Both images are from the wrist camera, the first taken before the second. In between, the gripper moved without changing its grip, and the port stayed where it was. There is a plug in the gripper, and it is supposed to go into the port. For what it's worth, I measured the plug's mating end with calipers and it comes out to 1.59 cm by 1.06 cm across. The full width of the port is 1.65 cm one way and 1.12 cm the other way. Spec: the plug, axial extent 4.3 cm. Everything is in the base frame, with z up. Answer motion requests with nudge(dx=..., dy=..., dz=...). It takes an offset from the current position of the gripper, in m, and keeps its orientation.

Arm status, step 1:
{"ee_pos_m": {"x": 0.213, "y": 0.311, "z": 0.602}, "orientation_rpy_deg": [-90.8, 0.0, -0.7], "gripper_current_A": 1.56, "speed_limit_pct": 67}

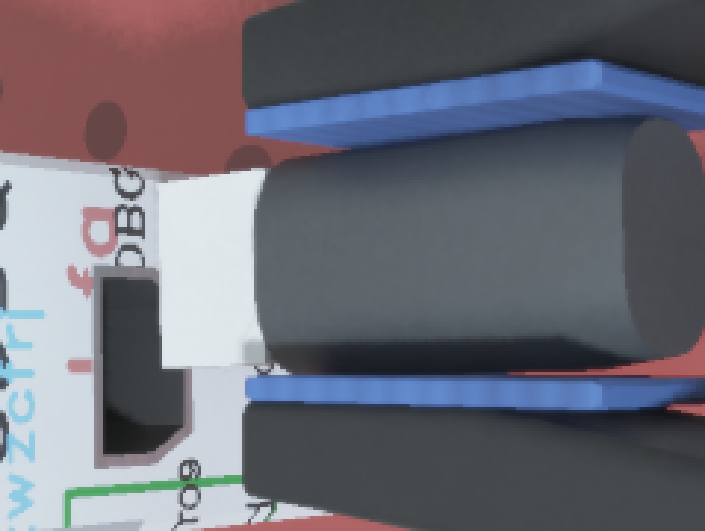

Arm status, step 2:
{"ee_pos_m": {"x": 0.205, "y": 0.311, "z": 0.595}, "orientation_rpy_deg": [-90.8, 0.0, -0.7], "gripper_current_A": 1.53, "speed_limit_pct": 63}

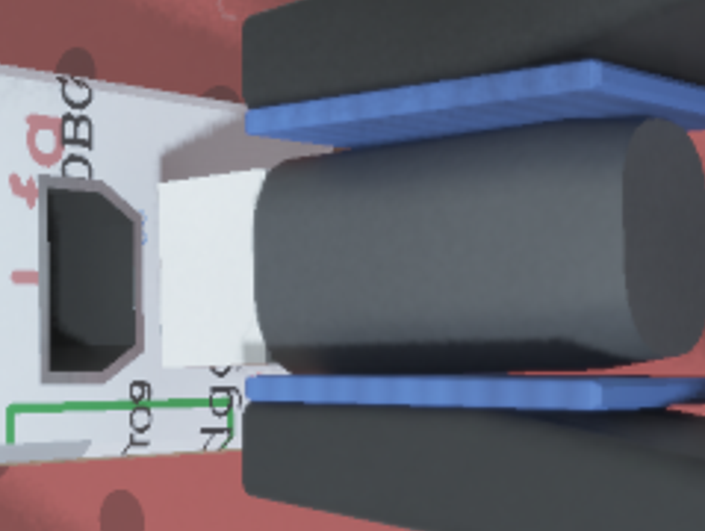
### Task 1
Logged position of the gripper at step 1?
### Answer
{"x": 0.213, "y": 0.311, "z": 0.602}
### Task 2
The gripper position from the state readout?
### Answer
{"x": 0.205, "y": 0.311, "z": 0.595}
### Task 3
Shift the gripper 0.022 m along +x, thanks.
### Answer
nudge(dx=0.022, dy=0.000, dz=0.000)
